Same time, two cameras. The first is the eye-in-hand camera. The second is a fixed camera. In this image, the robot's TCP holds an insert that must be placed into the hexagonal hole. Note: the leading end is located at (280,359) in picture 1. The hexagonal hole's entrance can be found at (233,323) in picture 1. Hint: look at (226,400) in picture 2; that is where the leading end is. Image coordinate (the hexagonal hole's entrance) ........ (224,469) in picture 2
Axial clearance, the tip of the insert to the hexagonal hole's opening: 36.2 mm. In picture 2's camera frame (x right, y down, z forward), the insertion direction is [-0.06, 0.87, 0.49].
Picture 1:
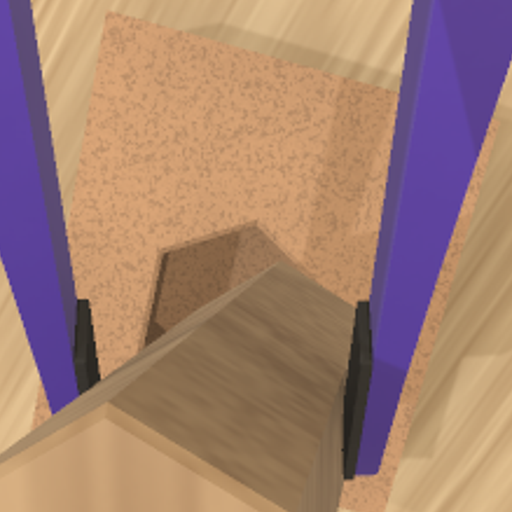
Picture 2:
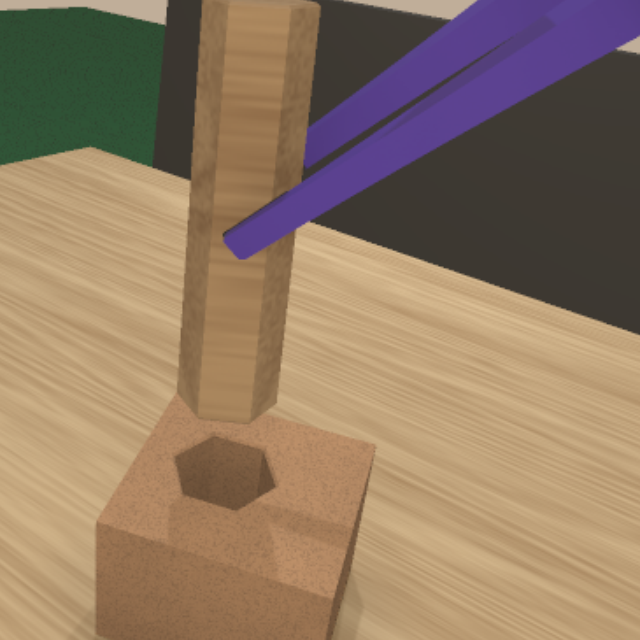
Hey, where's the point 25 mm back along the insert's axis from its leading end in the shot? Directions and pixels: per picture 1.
(263,385)

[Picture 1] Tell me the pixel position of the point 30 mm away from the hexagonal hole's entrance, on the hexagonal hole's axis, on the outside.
(234,345)

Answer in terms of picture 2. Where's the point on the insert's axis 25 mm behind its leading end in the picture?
(232,330)

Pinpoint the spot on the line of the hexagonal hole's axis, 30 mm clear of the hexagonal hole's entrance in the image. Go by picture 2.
(231,401)

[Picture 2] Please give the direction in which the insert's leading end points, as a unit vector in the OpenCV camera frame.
[-0.06, 0.93, 0.36]

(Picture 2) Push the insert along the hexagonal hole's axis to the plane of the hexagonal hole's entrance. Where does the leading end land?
(218,484)

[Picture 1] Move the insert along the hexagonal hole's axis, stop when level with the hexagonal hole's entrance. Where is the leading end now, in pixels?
(272,332)

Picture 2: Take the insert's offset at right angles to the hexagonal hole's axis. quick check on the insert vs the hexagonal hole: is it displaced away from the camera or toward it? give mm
toward the camera, 7.6 mm

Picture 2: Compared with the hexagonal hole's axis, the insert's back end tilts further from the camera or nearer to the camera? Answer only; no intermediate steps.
further

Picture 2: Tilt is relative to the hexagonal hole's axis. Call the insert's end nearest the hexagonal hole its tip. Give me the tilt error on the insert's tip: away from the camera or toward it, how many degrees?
Toward the camera, 8°

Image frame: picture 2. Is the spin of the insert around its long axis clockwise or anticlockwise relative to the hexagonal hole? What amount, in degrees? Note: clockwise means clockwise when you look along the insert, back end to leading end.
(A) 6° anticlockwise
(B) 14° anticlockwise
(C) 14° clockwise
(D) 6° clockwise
B

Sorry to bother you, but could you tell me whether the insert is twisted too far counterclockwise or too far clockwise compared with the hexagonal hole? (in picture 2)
Counterclockwise
